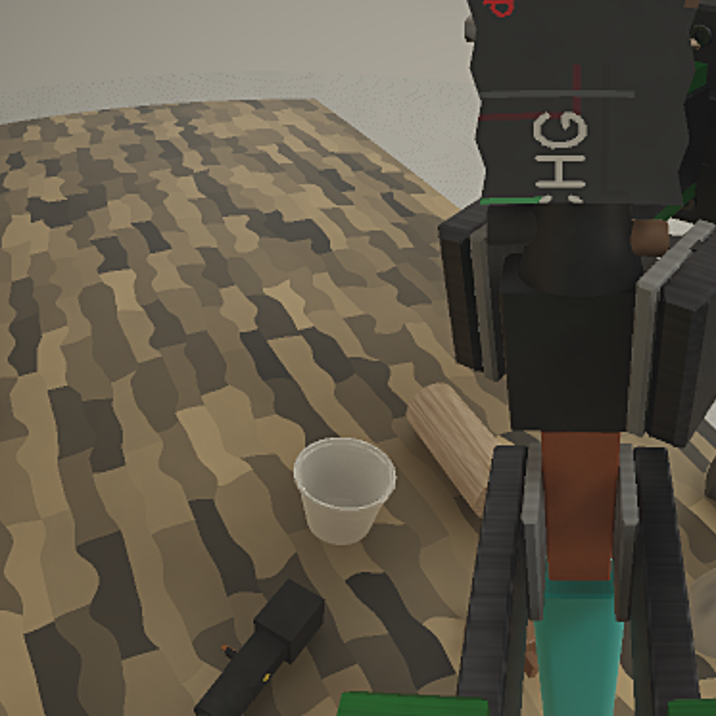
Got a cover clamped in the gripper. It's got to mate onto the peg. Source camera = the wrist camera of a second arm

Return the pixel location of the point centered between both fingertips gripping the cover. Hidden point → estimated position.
[556, 339]
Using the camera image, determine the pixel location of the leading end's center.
[580, 409]
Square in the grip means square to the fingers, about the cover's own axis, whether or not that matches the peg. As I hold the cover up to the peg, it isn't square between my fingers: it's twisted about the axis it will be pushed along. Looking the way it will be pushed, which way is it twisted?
Counterclockwise
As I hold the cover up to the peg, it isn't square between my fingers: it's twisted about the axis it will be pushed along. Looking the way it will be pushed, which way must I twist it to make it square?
Clockwise
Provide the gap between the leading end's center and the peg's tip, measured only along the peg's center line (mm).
3.5 mm
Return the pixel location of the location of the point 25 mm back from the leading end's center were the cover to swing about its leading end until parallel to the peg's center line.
[581, 249]
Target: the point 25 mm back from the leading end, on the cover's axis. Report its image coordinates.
[581, 249]
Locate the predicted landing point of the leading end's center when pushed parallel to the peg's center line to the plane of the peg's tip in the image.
[580, 427]
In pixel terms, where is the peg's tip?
[580, 427]
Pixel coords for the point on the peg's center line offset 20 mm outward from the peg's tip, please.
[582, 310]
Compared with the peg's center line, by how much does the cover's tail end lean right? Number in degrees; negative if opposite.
-0.1
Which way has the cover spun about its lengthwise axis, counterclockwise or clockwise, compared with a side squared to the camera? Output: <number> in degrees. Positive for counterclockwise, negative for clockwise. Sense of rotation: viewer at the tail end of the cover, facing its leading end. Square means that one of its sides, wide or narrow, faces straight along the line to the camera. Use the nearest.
-0.2
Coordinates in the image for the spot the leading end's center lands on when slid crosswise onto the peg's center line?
[581, 409]
